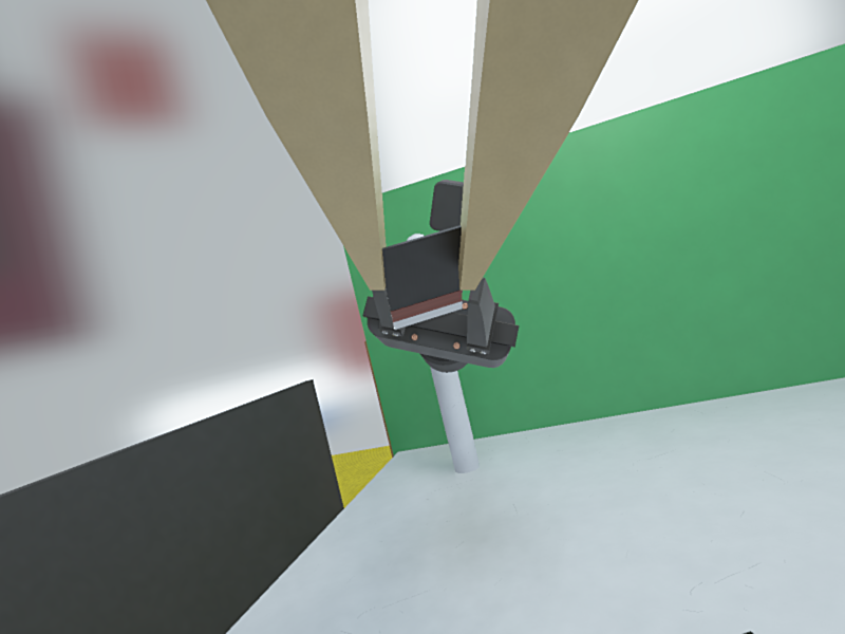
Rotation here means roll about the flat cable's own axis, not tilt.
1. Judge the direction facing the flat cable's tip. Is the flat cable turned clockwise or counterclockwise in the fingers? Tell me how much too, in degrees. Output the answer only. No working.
18° clockwise
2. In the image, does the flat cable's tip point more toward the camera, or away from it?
Away
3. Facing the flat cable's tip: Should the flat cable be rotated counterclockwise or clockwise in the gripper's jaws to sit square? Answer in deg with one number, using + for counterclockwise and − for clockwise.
18
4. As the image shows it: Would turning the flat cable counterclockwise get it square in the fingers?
No
